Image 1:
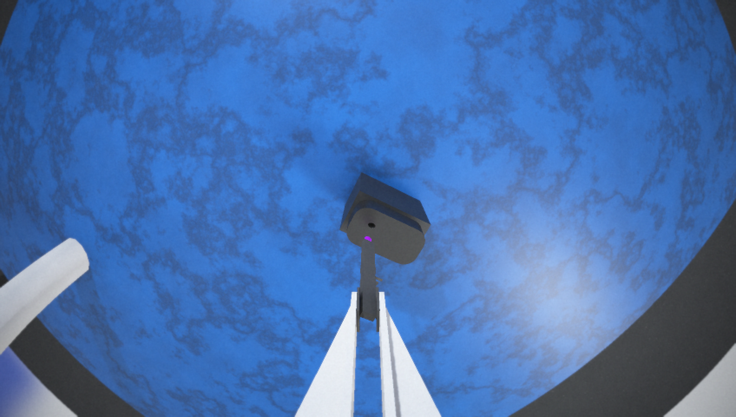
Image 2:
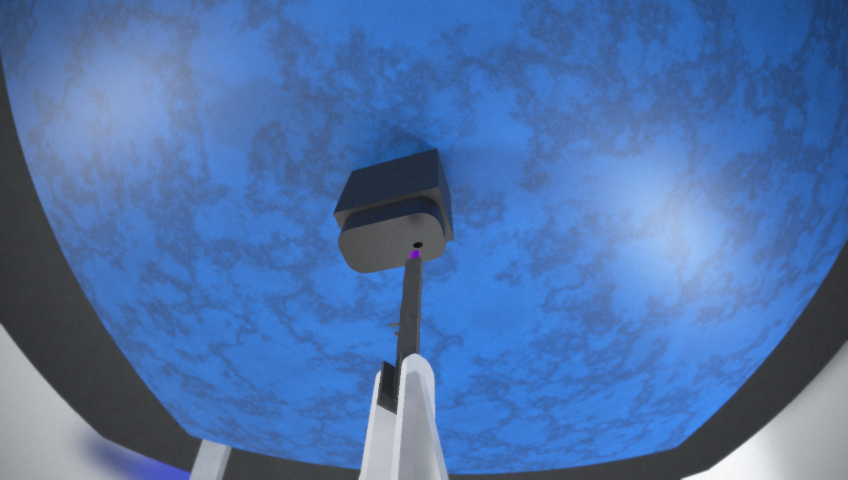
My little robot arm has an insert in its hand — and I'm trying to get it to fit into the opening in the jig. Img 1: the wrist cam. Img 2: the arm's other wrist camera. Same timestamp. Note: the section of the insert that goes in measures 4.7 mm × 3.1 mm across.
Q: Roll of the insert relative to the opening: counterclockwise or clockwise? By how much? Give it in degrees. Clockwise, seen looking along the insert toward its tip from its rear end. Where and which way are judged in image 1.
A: Unclear from this view: somewhere between 15° clockwise and 14° counterclockwise. I'd look again from closer, or from another side.
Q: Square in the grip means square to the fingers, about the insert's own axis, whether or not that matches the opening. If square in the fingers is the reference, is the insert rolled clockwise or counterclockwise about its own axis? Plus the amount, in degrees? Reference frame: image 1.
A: Hard to tell from this view: probably between 39° clockwise and 10° clockwise. A closer look or another angle would help.
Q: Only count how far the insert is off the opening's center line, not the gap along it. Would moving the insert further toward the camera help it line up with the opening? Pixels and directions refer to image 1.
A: Yes
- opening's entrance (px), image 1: (371, 225)
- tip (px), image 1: (368, 238)
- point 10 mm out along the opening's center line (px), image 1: (371, 231)
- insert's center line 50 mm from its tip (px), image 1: (368, 280)
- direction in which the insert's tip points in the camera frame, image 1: [0.00, -0.35, 0.94]
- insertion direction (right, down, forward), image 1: [0.01, -0.35, 0.94]
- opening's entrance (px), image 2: (417, 245)
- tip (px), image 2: (415, 252)
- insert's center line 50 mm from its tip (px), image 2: (409, 332)
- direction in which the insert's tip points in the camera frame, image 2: [0.03, -0.58, 0.82]
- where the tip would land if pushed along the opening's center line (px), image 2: (416, 237)
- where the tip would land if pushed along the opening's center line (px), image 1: (368, 230)
